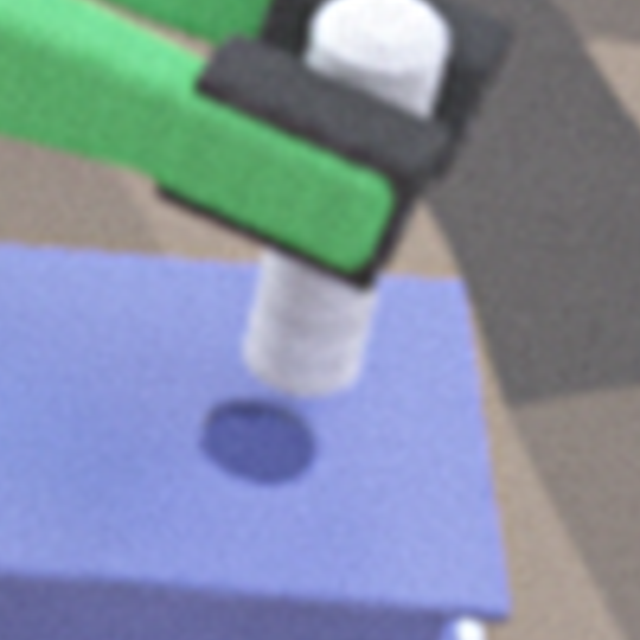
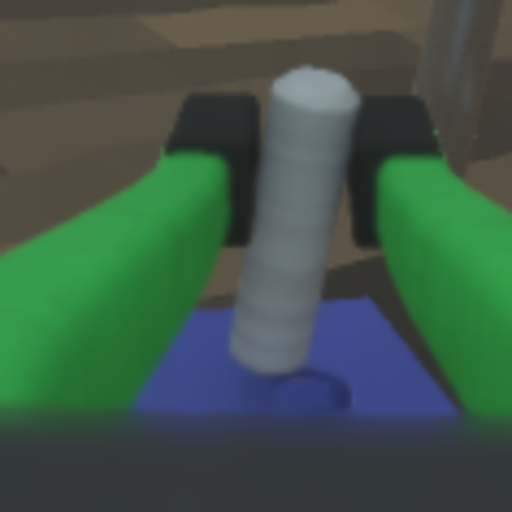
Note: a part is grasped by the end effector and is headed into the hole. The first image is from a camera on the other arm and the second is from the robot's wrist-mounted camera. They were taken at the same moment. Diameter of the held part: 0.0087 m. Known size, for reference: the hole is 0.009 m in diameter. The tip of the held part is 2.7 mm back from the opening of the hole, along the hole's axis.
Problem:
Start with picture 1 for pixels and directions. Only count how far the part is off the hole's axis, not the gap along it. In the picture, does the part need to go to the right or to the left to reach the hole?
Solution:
It needs to go to the left.
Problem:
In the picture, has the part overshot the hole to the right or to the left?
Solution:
It has overshot to the right.
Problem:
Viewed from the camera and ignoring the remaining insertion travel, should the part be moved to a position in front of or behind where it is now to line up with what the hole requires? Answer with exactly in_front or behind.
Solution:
in_front
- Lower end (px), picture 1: (297, 371)
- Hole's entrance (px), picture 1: (260, 440)
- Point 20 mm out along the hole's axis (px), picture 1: (307, 241)
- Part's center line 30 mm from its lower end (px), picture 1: (376, 54)
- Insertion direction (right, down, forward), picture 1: [-0.04, 0.68, 0.73]
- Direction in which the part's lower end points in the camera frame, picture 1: [-0.04, 0.68, 0.73]
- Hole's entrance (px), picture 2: (313, 390)
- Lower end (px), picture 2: (266, 360)
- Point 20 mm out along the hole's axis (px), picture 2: (347, 234)
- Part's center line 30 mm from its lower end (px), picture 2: (313, 110)
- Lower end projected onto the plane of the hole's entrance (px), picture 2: (262, 380)
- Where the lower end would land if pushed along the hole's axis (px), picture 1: (291, 396)
